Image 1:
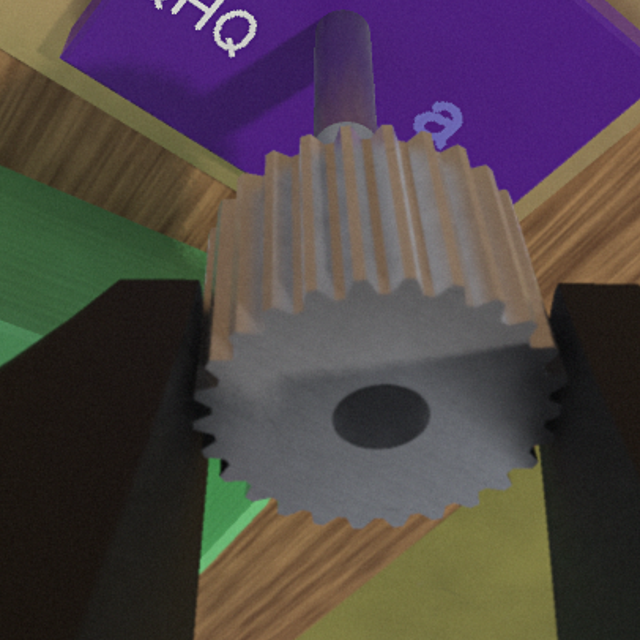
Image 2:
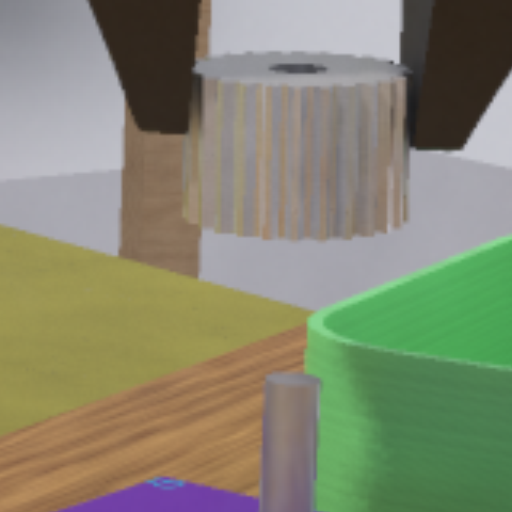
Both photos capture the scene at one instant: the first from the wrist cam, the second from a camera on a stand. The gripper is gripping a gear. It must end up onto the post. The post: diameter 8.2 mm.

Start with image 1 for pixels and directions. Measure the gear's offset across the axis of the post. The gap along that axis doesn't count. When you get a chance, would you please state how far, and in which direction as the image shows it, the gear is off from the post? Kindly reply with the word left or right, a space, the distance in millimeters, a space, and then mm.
right 1.6 mm
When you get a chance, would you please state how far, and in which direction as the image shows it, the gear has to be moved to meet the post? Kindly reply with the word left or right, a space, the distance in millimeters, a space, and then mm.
left 1.6 mm
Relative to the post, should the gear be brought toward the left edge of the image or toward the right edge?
It should be brought toward the left edge.
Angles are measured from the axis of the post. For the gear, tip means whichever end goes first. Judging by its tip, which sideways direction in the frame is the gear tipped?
Left
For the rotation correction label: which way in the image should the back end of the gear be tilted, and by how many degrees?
Left, 2°
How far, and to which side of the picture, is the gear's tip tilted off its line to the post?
2° to the left
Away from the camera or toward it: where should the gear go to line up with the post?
Away from it
